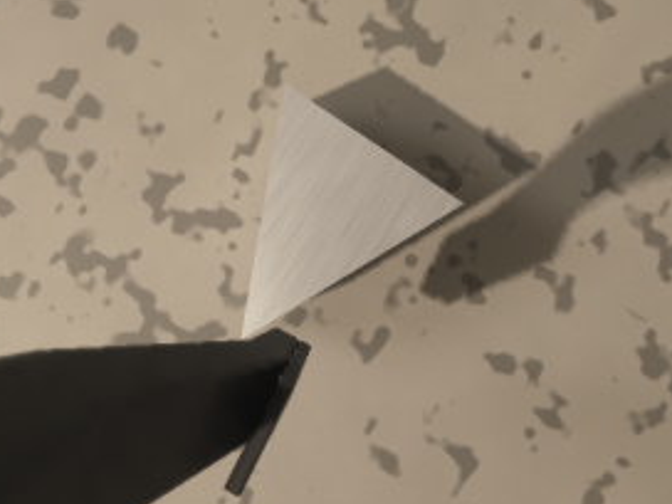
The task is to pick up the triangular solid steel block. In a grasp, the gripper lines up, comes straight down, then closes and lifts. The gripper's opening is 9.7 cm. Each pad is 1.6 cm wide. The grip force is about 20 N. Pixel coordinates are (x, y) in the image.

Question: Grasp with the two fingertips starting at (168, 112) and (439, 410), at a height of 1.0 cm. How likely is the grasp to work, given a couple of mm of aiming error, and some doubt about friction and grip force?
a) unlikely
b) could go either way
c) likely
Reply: b
